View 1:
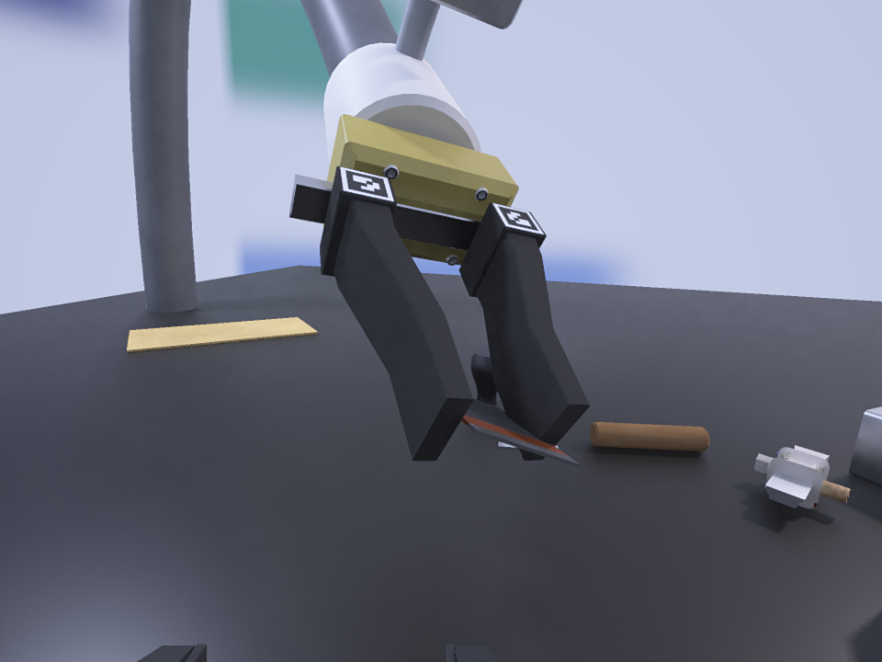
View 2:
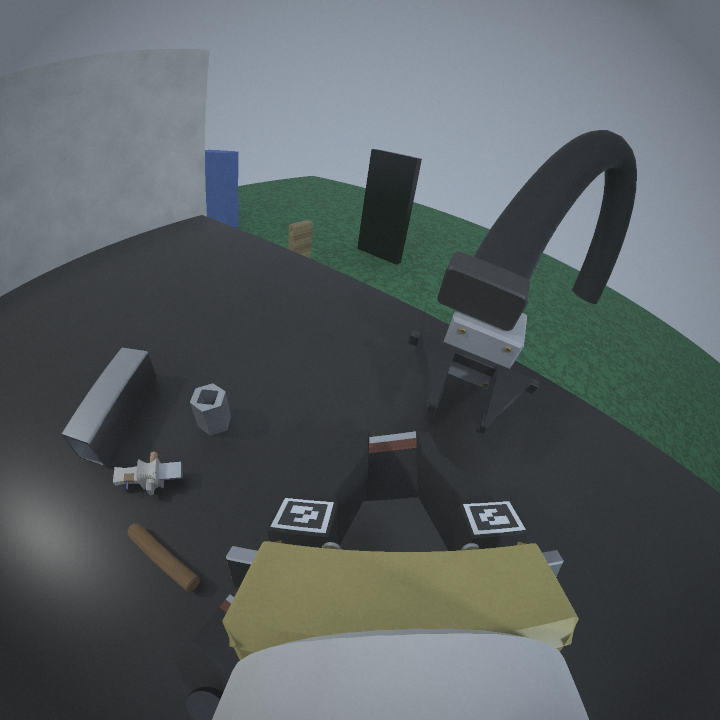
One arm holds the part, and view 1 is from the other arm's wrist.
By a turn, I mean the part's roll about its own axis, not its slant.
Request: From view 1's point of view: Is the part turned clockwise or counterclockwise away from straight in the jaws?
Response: clockwise

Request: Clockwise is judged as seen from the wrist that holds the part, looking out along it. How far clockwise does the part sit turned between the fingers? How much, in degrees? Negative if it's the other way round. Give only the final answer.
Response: -15
